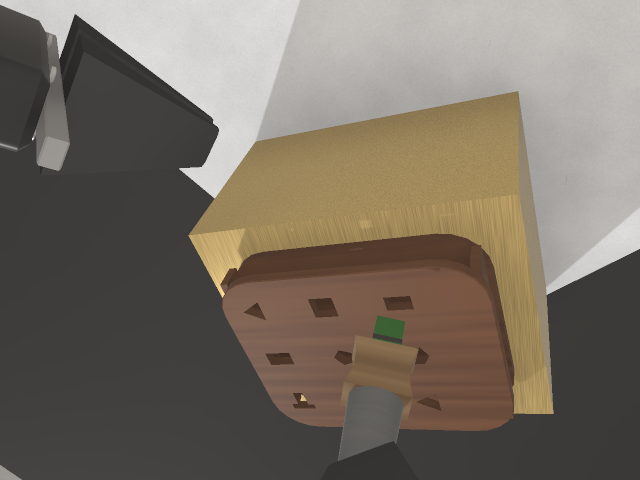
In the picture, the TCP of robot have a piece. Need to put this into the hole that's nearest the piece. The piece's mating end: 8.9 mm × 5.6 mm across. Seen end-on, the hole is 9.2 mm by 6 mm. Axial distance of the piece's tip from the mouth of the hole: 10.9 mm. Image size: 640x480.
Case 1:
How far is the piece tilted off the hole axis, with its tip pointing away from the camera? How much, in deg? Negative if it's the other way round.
7

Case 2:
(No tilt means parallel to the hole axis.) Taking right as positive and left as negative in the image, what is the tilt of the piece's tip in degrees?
-2°

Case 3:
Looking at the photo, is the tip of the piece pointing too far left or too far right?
It's pointing too far left.

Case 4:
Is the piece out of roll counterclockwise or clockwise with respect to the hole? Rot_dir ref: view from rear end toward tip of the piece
clockwise

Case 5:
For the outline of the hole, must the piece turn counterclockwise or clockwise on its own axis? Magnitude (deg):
counterclockwise, 22°
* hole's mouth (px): (398, 303)
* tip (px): (389, 324)
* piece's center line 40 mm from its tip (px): (371, 423)
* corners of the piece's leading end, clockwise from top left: (378, 315), (404, 321), (401, 333), (375, 328)
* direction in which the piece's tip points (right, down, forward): [0.22, -0.52, 0.83]
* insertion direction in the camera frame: [0.26, -0.61, 0.75]
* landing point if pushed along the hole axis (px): (395, 301)
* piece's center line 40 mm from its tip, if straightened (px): (365, 432)
